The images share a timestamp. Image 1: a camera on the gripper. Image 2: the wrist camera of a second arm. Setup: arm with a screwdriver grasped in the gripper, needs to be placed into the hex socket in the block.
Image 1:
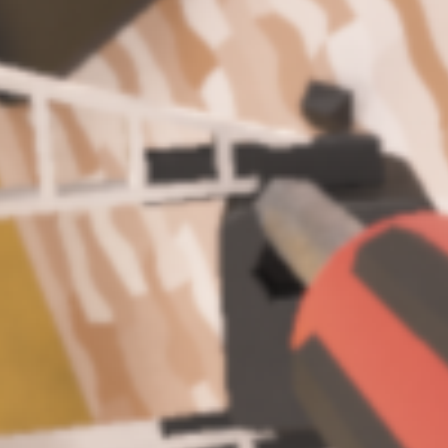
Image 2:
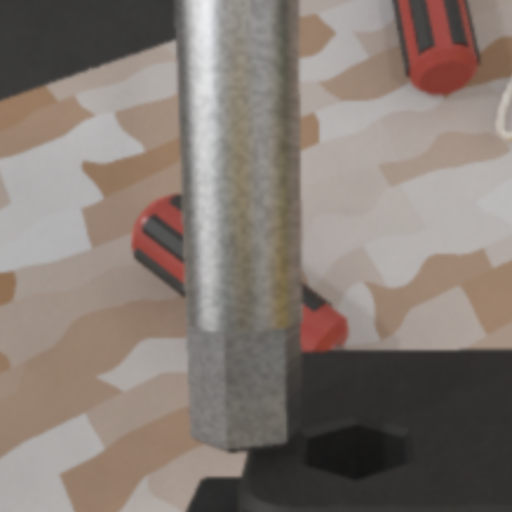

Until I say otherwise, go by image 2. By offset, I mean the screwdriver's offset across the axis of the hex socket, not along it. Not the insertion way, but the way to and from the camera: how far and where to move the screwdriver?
0.8 mm closer to the camera

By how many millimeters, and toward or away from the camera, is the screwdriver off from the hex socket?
0.8 mm away from the camera.

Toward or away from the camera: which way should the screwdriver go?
Toward the camera

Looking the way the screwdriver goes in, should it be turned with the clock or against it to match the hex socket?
Against it

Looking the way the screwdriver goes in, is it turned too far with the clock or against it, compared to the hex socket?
With it

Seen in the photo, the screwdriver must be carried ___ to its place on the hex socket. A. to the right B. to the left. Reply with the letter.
A

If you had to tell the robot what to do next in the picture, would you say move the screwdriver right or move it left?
I'd say move it right.

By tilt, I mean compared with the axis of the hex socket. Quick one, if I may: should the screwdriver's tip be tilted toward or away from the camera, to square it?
Away

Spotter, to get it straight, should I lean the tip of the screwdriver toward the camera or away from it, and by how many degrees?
Away from the camera, 10°
